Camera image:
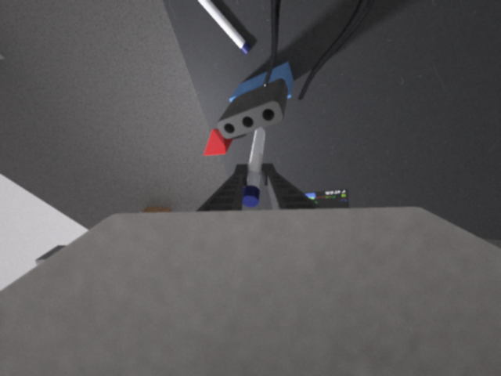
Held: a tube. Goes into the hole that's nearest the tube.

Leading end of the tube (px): x=260, y=128
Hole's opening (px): x=268, y=114
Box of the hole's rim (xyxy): [262, 108, 274, 120]
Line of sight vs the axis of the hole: 26.9 deg
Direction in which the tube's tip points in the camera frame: [0.11, -0.73, 0.68]
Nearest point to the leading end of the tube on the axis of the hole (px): x=265, y=122

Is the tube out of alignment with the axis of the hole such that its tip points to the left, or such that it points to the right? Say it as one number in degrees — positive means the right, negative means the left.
-5.3

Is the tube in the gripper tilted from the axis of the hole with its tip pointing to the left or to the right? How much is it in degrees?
Left, 5.3 deg

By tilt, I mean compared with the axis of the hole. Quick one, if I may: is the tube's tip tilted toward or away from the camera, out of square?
Away

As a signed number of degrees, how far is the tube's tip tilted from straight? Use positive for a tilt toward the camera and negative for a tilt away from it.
-2.5°

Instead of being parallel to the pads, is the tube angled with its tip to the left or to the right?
Right

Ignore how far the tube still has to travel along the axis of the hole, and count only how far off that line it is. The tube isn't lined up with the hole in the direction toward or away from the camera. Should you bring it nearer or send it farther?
Nearer

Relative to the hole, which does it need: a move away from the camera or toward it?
toward
